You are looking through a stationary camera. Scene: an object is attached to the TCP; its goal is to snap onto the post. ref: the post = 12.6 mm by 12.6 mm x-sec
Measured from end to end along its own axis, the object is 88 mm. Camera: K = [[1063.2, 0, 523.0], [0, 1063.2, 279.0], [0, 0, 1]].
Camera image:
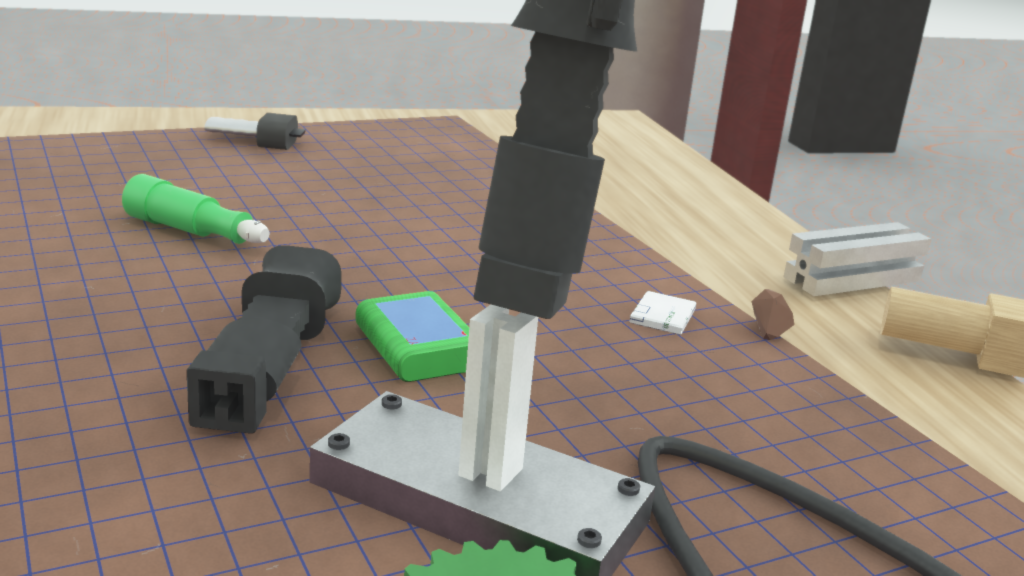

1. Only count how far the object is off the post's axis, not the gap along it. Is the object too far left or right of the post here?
right

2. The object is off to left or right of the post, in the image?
Right

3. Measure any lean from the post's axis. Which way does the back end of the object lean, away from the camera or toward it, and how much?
Away from the camera, 10 degrees.

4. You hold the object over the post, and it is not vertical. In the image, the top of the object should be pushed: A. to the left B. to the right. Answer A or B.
A

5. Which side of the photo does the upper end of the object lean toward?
The right.

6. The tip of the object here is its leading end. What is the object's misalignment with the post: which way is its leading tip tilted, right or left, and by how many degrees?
Left, 6 degrees

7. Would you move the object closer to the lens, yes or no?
No

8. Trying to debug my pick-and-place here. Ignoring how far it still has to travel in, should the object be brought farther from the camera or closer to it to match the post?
Farther

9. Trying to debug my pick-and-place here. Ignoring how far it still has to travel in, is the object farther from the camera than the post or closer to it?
Closer
